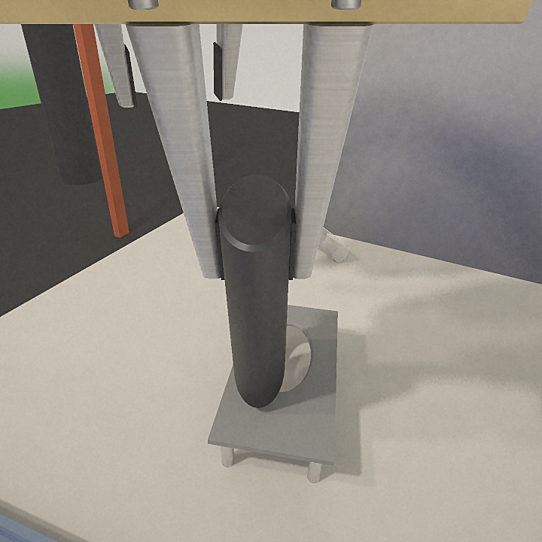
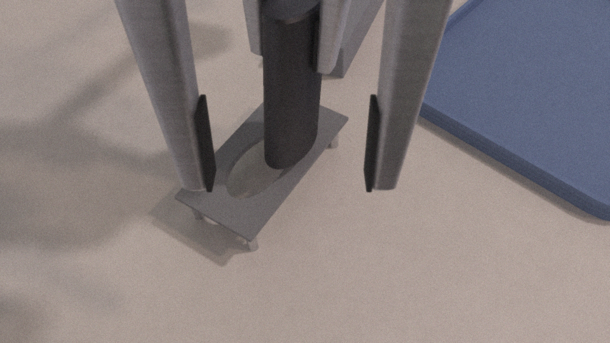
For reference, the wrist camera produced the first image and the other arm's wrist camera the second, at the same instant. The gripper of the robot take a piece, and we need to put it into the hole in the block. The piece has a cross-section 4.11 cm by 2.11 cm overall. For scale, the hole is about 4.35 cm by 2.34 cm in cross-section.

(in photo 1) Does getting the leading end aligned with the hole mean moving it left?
No
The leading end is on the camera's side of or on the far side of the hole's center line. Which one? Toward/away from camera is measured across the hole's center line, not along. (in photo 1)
Camera's side
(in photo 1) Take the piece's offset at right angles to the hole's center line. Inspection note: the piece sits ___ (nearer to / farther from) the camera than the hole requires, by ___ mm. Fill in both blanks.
Nearer to, 13.9 mm
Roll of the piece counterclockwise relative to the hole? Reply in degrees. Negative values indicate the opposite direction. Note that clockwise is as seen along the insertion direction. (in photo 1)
10
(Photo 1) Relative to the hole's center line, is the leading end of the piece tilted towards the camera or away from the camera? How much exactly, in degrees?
9 degrees away
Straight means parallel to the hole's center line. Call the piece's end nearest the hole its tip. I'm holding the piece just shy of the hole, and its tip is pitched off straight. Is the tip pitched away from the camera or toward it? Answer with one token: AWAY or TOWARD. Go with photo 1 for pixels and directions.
AWAY
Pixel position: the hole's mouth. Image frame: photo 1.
x=285, y=352
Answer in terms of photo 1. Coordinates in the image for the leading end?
x=259, y=364
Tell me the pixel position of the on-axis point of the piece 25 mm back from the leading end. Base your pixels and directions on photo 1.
x=258, y=323
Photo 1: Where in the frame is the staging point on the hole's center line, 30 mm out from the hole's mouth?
x=289, y=299
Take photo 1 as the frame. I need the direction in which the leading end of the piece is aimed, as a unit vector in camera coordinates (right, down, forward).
[0.00, 0.76, 0.65]
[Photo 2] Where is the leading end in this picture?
x=291, y=143
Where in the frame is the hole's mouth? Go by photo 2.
x=259, y=164
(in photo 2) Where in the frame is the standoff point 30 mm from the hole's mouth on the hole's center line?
x=251, y=122
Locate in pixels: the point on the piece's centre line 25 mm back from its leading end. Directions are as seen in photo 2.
x=292, y=102
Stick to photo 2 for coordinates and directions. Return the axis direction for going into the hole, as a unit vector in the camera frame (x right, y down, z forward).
[0.05, 0.59, 0.80]
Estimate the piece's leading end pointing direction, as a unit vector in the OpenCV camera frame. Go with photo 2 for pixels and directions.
[-0.05, 0.69, 0.73]
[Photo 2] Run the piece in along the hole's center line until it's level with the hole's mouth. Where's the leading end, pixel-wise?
x=292, y=151
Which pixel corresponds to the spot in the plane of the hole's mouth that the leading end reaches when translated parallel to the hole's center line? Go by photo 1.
x=259, y=374
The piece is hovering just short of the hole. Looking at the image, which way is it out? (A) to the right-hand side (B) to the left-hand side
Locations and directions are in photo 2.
A
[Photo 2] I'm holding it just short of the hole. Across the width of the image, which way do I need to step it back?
To the left.
